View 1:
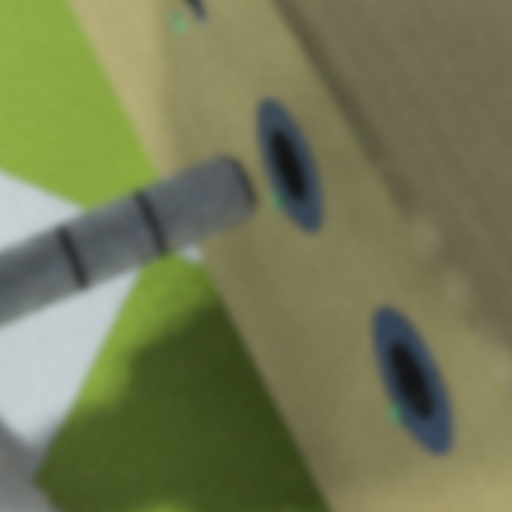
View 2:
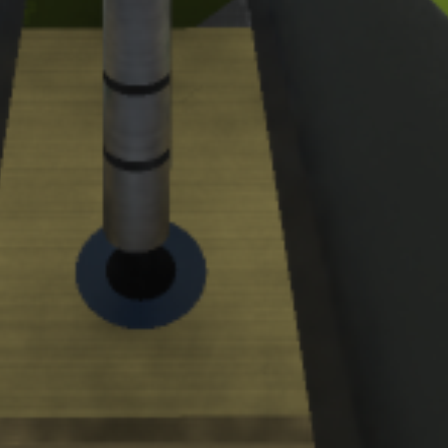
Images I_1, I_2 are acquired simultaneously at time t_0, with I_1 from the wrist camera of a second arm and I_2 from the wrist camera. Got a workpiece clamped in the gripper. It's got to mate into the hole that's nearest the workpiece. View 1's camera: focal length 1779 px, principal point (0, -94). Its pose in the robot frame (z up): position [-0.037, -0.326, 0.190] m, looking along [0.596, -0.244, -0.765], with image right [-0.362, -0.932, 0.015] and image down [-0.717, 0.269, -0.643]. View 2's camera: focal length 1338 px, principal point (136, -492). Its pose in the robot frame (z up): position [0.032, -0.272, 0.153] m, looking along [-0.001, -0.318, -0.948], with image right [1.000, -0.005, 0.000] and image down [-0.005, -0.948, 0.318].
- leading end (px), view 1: (246, 181)
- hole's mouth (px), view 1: (288, 165)
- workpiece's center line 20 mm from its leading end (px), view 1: (39, 271)
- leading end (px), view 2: (136, 238)
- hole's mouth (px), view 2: (140, 270)
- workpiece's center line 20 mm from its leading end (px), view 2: (136, 41)
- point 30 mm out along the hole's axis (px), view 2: (139, 11)
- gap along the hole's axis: 4.4 mm
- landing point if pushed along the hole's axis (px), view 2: (136, 274)
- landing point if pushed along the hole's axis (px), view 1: (291, 166)
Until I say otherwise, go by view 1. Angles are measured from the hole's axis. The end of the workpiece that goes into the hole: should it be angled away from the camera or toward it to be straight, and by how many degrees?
Away from the camera, 9°
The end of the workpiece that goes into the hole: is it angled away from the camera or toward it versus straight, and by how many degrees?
Toward the camera, 9°
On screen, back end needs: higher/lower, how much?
Higher, 4°
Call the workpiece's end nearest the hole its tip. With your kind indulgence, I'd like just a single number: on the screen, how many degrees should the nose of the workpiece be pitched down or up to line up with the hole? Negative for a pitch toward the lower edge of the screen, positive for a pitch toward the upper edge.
-4°
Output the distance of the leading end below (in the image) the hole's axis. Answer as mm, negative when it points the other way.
0.1
